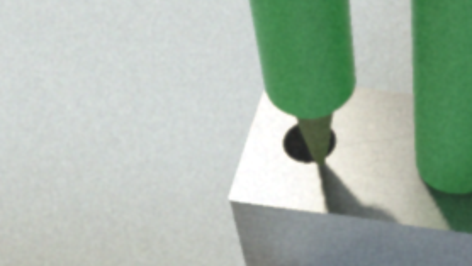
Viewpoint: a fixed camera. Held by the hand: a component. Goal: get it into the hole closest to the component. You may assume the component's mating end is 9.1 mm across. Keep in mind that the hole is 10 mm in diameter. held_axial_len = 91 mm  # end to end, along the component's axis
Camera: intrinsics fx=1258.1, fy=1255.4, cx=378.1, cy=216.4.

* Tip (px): [320, 162]
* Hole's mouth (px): [309, 141]
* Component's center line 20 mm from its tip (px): [311, 90]
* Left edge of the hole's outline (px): [281, 145]
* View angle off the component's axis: 37°
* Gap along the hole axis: 0.2 mm
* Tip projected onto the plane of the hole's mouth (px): [320, 162]
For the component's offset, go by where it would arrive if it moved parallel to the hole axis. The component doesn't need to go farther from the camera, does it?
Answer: Yes, it does.
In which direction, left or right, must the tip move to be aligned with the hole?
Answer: Left
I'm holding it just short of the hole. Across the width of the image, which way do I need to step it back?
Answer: To the left.
